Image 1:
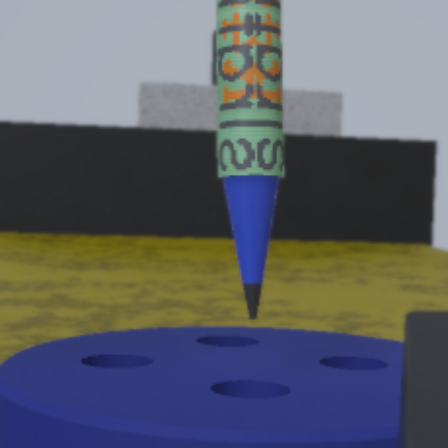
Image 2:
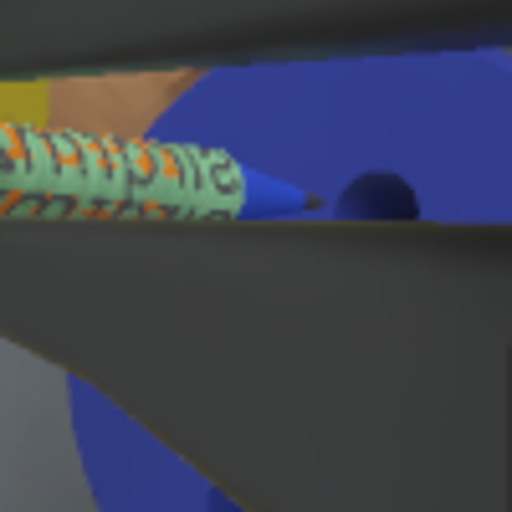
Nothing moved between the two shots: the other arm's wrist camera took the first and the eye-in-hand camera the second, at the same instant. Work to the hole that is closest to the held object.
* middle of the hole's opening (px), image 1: (250,388)
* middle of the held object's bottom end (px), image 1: (252,318)
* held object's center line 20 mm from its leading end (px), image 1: (251,189)
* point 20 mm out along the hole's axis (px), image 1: (255,259)
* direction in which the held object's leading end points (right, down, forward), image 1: [0.02, 1.00, -0.06]
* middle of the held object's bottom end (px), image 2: (322,203)
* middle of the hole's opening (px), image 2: (374,217)
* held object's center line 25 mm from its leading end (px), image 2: (189,190)
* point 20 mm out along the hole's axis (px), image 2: (276,190)
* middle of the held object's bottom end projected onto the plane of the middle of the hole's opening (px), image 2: (374,218)
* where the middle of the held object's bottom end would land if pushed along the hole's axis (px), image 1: (250,388)

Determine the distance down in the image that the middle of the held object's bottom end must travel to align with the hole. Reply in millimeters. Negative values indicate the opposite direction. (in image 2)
0

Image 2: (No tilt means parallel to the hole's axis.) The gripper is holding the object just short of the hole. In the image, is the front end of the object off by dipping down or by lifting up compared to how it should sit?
up

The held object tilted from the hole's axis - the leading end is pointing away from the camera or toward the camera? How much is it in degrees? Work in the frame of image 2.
away, 1°

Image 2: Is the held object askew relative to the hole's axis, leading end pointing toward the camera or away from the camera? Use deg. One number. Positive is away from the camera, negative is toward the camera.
1

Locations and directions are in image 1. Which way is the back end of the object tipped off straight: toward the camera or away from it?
The back end is tipped away from the camera.
